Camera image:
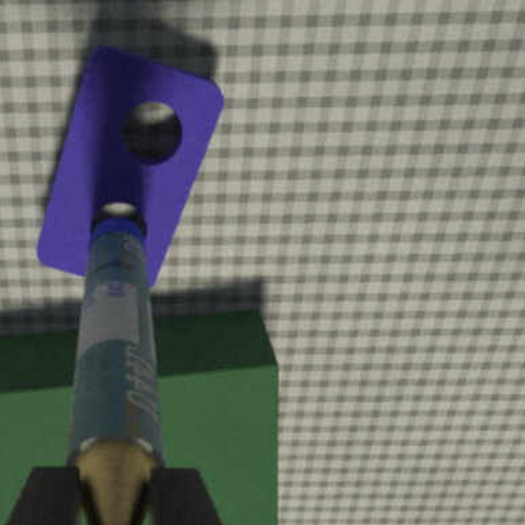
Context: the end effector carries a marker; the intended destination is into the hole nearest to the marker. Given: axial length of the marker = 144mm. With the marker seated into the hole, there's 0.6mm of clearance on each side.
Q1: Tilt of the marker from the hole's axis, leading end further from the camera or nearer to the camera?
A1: Further
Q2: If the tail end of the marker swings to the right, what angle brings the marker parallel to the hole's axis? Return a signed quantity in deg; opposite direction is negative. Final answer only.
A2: 0
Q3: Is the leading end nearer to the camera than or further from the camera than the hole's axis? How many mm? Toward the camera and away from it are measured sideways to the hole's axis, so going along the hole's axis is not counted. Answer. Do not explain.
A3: Further, 1.0 mm
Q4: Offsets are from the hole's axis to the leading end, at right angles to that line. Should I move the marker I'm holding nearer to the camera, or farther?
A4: I should move it nearer.
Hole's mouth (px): [118, 231]
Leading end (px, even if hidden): [116, 243]
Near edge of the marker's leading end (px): [116, 219]
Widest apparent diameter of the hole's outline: 58 px
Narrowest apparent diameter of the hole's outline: 54 px
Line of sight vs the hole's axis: 23°
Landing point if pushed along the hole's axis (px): [116, 233]
